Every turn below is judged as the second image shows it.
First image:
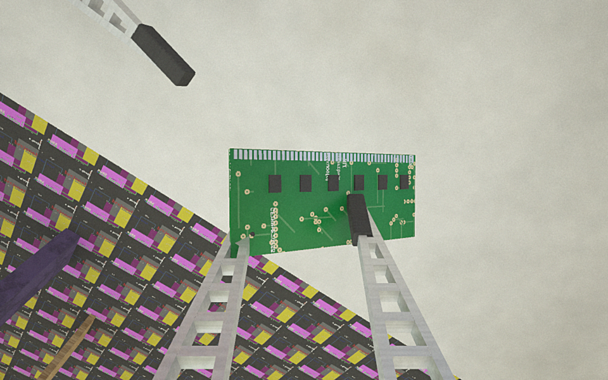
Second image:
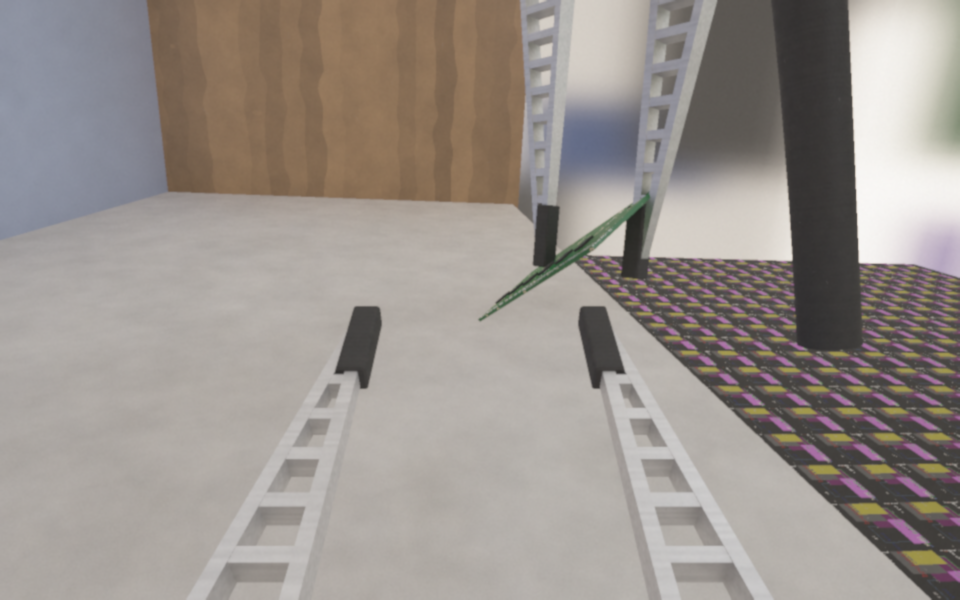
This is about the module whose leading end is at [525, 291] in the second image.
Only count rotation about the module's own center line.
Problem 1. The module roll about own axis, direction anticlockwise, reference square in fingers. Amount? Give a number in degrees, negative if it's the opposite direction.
29

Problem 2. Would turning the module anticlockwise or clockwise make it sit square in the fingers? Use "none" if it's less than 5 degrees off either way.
Clockwise
